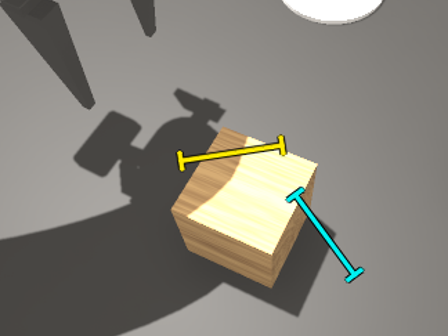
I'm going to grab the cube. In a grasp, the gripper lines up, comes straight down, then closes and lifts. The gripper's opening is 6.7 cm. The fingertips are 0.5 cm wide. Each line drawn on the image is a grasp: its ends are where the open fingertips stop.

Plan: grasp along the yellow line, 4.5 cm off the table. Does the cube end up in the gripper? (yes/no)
no
